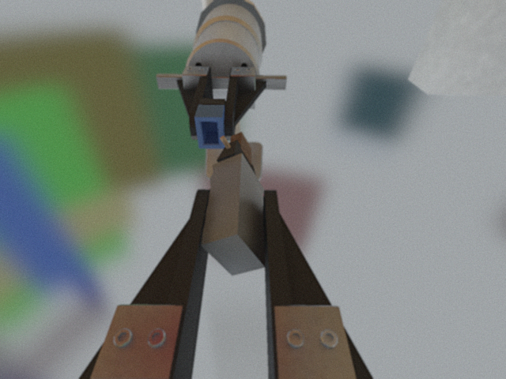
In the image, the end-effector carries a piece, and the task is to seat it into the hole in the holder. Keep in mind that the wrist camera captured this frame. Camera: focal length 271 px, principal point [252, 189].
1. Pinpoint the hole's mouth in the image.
[210, 133]

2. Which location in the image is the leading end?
[241, 141]

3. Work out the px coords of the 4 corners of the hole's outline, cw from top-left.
[200, 122], [216, 122], [218, 144], [203, 144]

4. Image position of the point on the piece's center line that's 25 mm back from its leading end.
[239, 169]

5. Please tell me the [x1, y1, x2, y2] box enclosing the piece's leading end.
[231, 131, 251, 151]

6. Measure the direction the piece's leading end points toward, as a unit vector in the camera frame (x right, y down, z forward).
[0.00, -0.68, 0.73]

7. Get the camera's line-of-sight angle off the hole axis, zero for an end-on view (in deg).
32 degrees

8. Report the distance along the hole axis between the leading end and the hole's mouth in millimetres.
0 mm

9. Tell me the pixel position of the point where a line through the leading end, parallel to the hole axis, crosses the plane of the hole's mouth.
[241, 141]

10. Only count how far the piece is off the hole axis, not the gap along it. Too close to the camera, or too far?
Too far.

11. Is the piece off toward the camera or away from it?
away

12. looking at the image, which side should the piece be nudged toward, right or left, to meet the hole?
left

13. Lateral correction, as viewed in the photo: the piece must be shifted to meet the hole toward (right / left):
Left

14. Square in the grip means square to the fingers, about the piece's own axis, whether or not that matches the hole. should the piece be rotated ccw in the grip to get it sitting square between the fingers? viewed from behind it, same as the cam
no

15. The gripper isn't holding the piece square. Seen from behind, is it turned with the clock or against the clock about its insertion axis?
It's turned against the clock.

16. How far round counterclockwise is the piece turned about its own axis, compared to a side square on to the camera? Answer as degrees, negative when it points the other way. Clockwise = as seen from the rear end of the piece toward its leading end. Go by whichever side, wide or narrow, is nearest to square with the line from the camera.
30

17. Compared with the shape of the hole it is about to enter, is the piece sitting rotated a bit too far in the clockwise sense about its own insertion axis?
No

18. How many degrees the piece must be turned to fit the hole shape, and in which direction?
26° clockwise

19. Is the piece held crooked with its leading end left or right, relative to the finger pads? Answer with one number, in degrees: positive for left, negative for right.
0

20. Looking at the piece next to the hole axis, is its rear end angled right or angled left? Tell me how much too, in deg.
0 degrees
